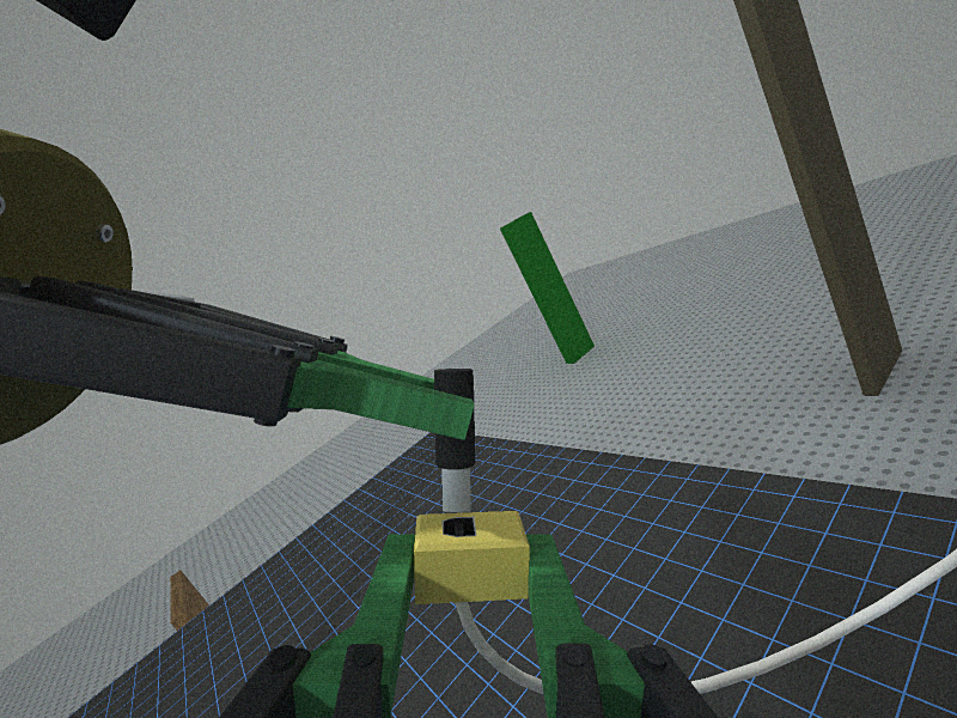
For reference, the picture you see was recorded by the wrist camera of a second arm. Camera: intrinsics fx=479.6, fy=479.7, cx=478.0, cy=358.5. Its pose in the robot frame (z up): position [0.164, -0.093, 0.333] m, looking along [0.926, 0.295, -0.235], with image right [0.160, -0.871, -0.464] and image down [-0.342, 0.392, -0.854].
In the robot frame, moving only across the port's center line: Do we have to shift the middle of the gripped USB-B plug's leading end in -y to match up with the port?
Yes
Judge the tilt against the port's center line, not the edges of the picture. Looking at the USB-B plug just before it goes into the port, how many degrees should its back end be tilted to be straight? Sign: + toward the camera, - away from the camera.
+10°
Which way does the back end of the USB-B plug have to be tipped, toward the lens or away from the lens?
Toward the lens
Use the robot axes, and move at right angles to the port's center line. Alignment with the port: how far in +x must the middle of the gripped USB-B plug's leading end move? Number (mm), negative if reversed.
-4.1
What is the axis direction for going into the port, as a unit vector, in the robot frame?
[-0.14, 0.45, -0.88]
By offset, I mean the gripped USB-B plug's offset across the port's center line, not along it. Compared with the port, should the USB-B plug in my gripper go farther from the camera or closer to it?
It should go closer to the camera.
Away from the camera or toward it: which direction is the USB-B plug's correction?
Toward the camera.
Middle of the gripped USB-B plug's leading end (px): (456, 507)
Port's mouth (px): (458, 526)
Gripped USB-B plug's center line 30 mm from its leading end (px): (454, 397)
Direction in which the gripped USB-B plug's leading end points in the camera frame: [0.02, 1.00, 0.04]
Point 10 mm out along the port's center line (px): (458, 491)
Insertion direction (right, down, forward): [-0.01, 0.98, 0.21]
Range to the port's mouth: 13.4 cm
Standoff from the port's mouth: 3.1 mm
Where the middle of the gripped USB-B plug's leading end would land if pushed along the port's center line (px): (456, 517)
